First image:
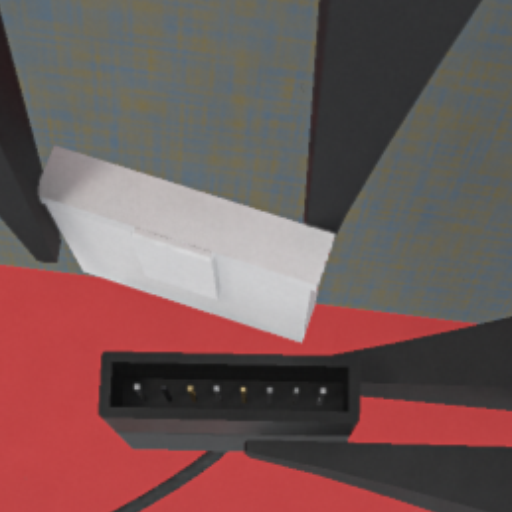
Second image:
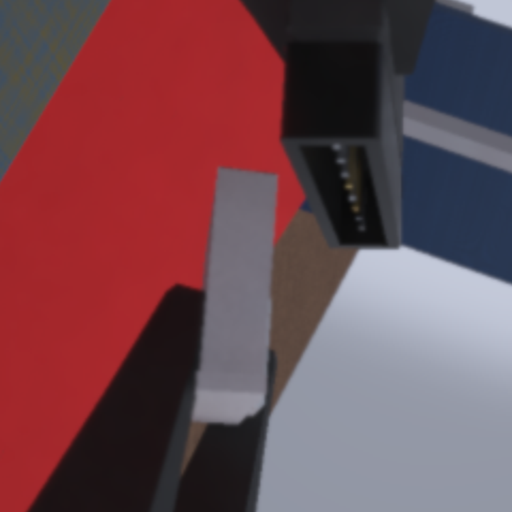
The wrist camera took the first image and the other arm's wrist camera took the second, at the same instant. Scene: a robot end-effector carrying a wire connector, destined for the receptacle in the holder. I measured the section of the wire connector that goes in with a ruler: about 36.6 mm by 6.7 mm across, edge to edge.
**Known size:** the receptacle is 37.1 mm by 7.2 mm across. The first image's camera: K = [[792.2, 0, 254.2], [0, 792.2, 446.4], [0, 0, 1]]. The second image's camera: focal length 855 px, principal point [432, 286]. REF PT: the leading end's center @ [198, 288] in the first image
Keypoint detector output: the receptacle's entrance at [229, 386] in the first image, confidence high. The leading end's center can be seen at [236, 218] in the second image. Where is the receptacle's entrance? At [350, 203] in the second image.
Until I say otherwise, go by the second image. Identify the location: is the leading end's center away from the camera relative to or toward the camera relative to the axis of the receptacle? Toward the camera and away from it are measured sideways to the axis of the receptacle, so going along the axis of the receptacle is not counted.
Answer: Away
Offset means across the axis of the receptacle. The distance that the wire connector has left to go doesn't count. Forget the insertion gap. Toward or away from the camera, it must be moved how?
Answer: Toward the camera
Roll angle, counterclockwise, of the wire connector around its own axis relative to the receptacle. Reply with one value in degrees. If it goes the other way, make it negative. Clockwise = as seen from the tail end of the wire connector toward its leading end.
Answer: -18
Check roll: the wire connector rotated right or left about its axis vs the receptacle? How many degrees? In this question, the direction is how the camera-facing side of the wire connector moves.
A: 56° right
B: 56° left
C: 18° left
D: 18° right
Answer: D
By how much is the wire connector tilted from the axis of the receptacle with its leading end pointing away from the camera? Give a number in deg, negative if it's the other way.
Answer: 0
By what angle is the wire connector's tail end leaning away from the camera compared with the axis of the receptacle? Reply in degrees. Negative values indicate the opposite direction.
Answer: 0
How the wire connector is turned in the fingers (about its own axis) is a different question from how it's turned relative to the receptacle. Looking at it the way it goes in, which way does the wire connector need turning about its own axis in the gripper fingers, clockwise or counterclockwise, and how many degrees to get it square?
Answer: 18° counterclockwise
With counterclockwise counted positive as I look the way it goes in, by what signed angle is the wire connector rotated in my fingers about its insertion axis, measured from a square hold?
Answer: -18°
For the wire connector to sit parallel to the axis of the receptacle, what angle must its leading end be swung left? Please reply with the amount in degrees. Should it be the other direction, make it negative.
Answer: 0
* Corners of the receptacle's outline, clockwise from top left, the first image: [112, 361], [348, 366], [348, 411], [109, 406]
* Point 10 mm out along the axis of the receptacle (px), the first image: [226, 369]
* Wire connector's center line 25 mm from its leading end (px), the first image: [183, 216]
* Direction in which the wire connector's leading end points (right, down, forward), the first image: [0.01, 0.17, 0.99]
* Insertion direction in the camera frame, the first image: [0.01, 0.17, 0.99]
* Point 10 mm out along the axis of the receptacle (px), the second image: [347, 279]
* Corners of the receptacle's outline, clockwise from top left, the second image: [298, 145], [365, 145], [388, 245], [339, 245]
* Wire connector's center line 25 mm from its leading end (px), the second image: [221, 405]
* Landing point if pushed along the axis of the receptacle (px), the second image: [236, 216]
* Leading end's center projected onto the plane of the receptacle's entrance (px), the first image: [199, 288]
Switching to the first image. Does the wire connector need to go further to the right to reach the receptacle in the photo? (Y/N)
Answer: Y
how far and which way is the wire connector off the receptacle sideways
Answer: 1.5 mm left
